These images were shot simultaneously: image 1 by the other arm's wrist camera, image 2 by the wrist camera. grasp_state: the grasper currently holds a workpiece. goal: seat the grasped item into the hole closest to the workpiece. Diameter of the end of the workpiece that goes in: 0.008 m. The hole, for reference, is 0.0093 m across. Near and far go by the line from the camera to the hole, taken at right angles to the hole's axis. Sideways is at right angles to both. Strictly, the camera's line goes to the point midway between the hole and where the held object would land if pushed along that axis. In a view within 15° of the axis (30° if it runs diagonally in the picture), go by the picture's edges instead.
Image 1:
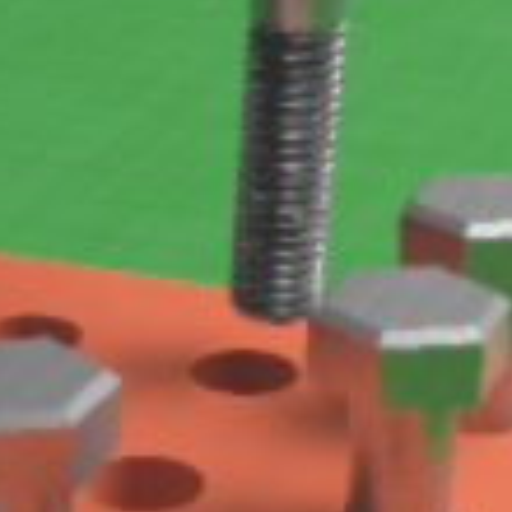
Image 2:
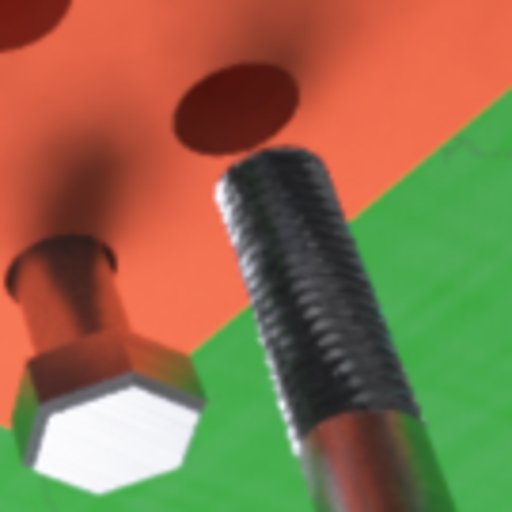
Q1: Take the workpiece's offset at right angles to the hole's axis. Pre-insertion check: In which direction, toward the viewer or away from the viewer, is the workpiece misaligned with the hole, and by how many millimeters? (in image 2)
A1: Away from the viewer, 3 mm
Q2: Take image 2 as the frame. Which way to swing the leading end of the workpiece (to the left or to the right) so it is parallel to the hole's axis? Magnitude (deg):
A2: Left, 4.7°
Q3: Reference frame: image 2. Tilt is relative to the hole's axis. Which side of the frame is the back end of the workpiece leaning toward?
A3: Left
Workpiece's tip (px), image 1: (273, 305)
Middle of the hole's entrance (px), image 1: (245, 371)
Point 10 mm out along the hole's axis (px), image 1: (246, 259)
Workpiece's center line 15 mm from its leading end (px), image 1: (287, 135)
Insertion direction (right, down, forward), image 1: [-0.02, 0.88, 0.48]
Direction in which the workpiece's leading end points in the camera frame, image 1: [-0.07, 0.85, 0.53]
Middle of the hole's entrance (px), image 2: (235, 110)
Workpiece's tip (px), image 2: (271, 180)
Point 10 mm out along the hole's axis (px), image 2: (278, 198)
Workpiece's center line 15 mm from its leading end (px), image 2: (322, 331)
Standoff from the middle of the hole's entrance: 5 mm
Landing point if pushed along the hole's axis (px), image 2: (249, 136)
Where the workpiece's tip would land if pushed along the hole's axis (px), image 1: (272, 361)
